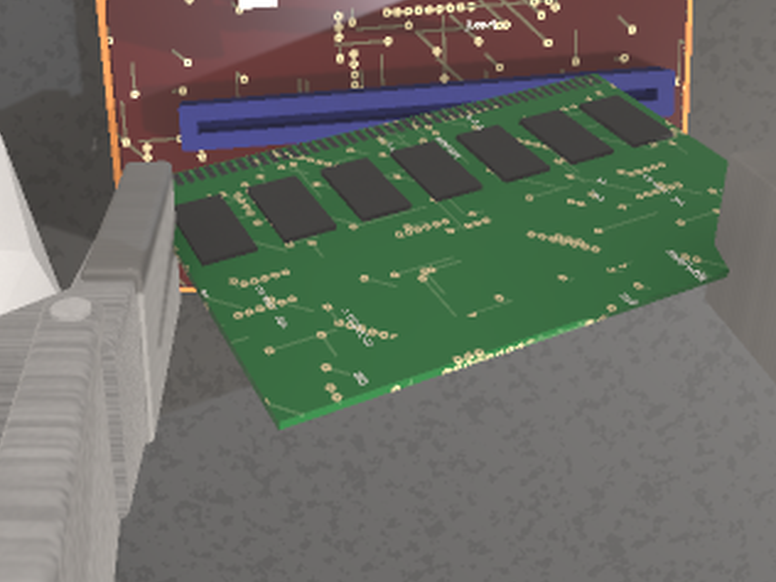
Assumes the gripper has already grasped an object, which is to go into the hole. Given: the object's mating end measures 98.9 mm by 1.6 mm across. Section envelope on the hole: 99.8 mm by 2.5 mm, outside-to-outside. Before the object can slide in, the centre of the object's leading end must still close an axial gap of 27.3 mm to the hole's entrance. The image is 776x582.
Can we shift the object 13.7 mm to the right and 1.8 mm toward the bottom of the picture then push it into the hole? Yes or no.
No. Swing the object's tail end 23° to the left and 20° toward the top of the picture, pivoting on its leading end. Then make that move, and slide it straight in.

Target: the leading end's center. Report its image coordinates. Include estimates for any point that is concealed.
[385, 126]

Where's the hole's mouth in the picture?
[426, 111]

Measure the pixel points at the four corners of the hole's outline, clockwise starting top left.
[204, 121], [649, 88], [648, 100], [205, 133]

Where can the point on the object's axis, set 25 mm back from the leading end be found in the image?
[461, 199]

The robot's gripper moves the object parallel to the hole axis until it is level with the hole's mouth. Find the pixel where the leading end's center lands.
[363, 103]

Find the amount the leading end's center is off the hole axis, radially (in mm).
13.8
